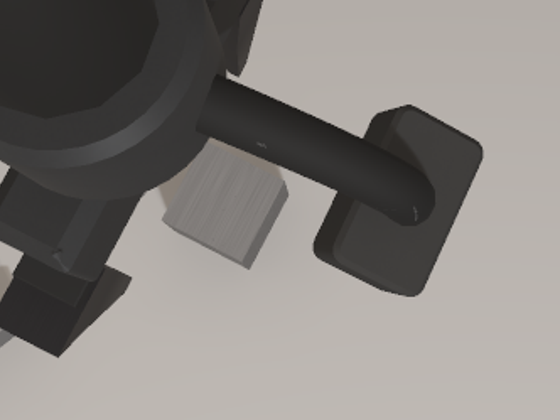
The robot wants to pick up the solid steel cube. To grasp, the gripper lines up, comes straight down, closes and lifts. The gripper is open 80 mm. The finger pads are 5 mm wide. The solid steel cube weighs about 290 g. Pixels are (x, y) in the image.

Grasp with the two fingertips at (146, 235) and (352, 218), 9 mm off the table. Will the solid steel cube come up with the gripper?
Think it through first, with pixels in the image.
Way in: clear.
The fingers overlap it by 24 mm from their tips.
Width at the pads: 38 mm
Once gripped, the pads press on it about 15° from head-on.
Weight: about 290 g
Center of mass: (227, 207), 9 mm horizontally from the middle of where it's gripped
The pads can hold that.
Answer: Yes
